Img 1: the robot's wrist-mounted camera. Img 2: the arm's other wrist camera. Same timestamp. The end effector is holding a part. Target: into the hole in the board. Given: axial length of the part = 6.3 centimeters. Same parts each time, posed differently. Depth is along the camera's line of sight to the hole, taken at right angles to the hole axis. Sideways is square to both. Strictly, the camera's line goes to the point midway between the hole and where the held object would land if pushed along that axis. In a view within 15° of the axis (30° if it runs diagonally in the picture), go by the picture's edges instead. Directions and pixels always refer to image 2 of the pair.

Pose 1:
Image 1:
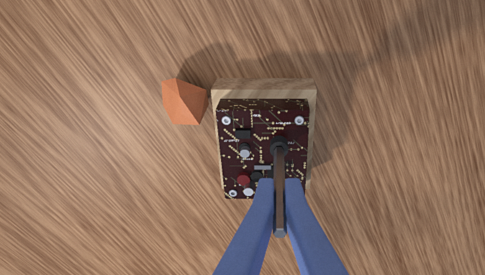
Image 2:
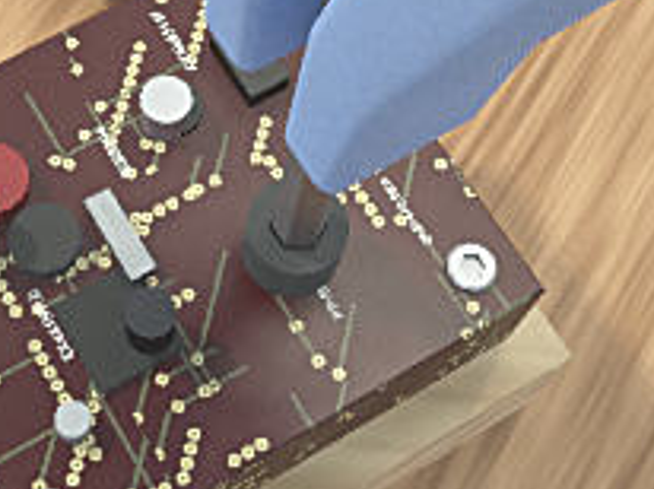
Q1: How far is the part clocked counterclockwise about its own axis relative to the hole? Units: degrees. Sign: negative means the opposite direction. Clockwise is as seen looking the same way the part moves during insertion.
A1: 0
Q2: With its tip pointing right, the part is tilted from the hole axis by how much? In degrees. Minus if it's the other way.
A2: 0
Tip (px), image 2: (297, 224)

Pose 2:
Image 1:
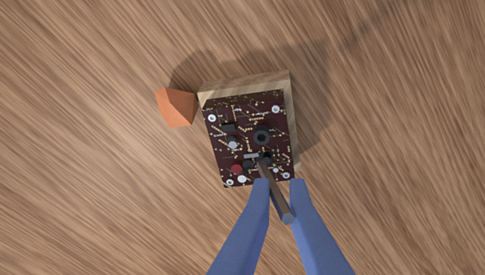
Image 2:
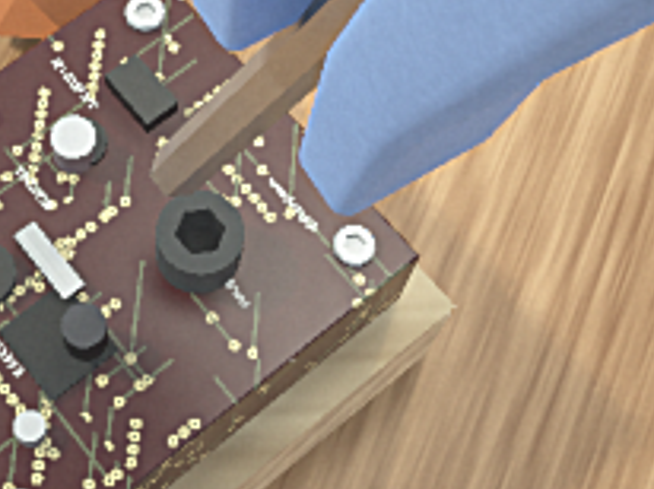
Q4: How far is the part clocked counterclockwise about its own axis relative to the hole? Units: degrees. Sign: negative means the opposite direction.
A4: 3
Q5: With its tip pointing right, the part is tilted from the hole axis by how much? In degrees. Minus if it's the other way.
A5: -18
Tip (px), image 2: (173, 173)

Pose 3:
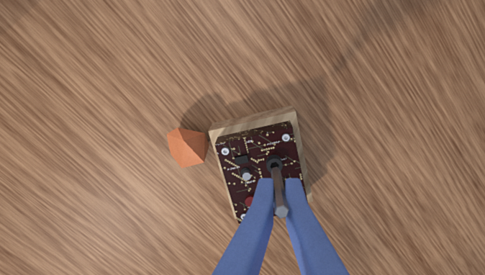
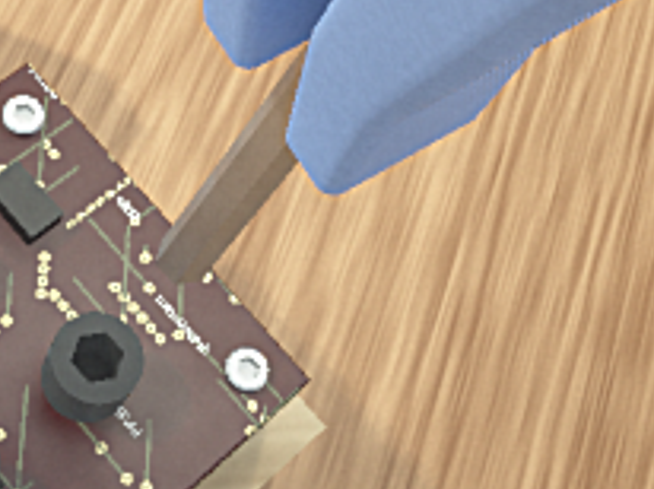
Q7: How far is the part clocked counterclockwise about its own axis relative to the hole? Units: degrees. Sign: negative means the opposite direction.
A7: 2
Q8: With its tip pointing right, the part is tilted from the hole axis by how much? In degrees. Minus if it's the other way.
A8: -3
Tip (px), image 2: (179, 262)

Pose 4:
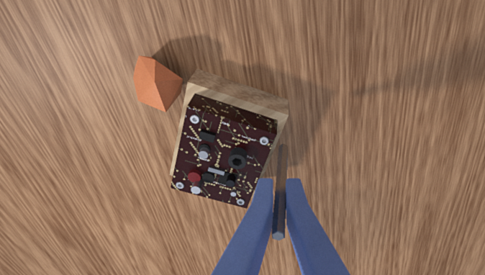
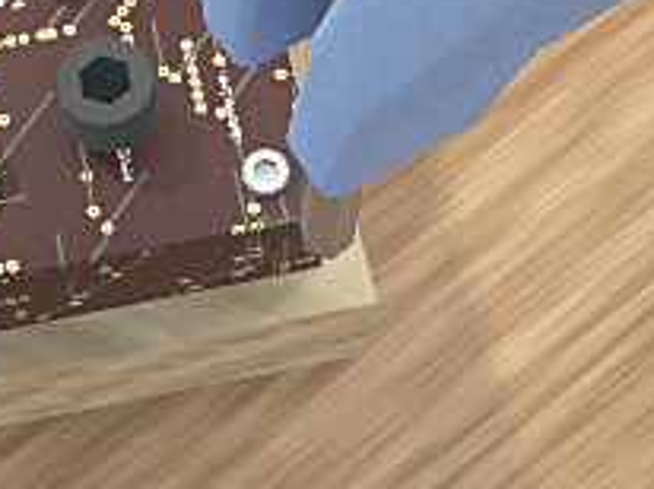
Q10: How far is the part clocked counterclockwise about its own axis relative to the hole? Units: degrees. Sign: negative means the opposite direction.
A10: -3
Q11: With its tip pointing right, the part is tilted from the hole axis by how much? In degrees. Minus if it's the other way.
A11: 0
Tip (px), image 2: (326, 235)

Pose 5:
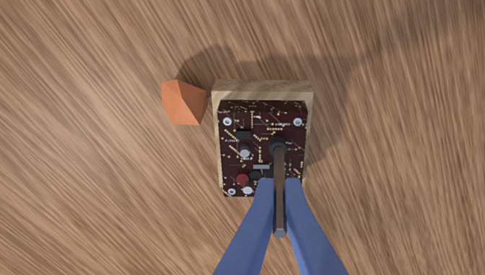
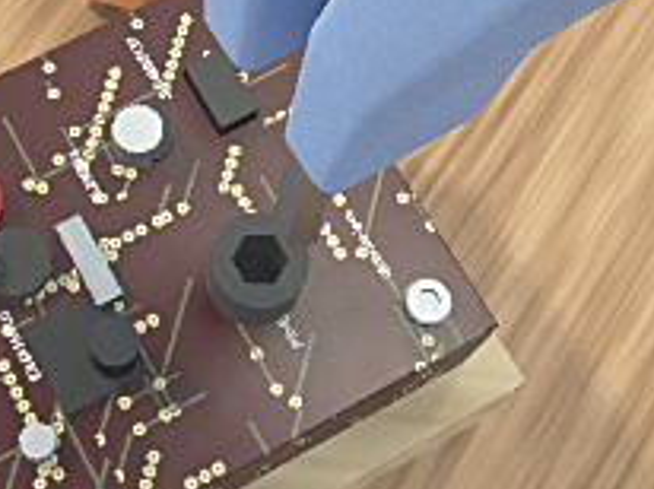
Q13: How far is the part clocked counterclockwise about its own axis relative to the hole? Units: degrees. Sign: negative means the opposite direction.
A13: 1
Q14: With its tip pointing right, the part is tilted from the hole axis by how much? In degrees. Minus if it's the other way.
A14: 1
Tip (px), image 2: (297, 224)
